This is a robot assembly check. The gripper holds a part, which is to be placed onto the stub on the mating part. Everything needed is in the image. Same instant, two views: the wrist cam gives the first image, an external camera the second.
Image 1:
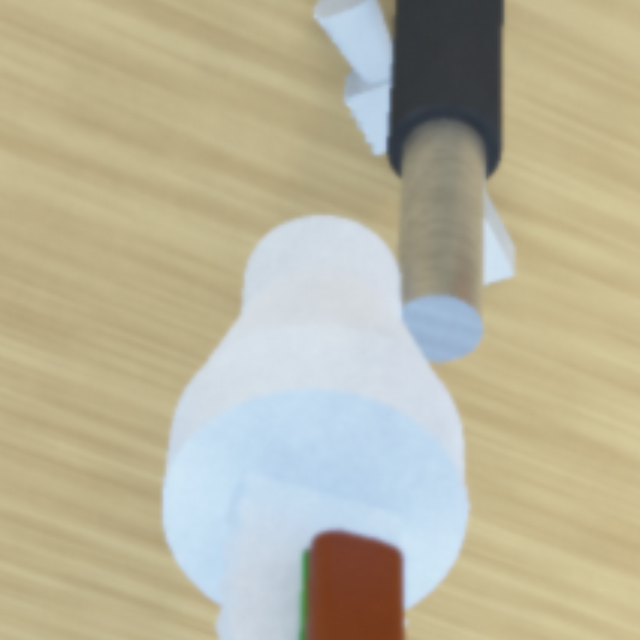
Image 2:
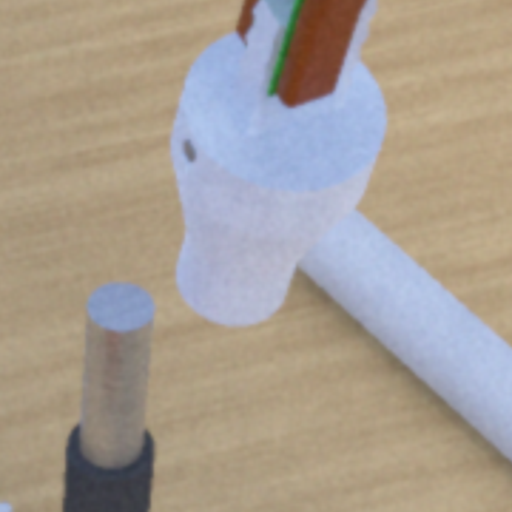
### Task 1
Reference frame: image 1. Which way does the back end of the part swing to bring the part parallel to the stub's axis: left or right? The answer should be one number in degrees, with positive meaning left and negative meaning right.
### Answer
+2
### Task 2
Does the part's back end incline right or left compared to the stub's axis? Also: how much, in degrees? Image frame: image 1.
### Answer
Right, 2 degrees
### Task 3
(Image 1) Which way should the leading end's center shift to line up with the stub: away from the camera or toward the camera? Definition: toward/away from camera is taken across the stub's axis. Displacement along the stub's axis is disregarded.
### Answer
Away
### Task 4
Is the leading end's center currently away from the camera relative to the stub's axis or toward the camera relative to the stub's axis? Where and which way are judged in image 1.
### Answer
Toward
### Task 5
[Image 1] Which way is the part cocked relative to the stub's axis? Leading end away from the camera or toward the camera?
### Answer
Away
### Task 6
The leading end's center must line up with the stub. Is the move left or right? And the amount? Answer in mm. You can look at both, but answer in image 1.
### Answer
Right, 12.7 mm
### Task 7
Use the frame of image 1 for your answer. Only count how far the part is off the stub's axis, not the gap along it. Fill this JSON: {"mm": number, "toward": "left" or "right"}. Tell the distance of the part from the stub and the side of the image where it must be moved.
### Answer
{"mm": 12.7, "toward": "right"}
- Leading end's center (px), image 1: (322, 283)
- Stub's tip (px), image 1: (437, 329)
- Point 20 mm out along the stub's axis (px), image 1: (433, 462)
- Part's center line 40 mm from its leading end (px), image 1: (314, 516)
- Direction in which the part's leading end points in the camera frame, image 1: [0.00, -0.65, 0.76]
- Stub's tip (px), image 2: (120, 306)
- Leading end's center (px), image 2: (231, 280)
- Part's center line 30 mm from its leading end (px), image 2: (270, 153)
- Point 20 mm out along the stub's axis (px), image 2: (128, 207)
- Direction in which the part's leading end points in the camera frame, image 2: [-0.10, 0.45, 0.89]
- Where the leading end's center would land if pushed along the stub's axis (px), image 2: (228, 301)
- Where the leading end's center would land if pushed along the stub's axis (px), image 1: (324, 254)
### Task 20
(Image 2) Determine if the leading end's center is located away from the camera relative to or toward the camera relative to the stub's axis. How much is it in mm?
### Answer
Away, 2.8 mm
